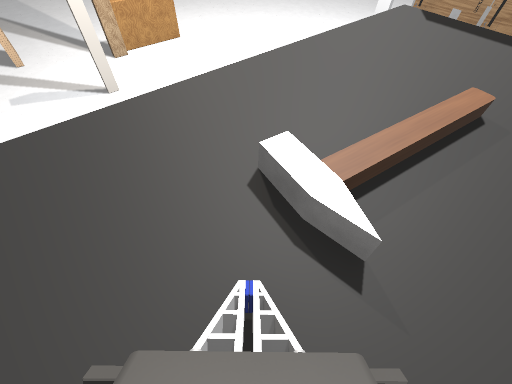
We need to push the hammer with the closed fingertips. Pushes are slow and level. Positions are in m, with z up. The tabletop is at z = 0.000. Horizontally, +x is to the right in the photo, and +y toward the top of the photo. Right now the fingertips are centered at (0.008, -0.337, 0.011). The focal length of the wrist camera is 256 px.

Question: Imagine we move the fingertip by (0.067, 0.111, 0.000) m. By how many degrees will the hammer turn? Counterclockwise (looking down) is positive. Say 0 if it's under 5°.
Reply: 0
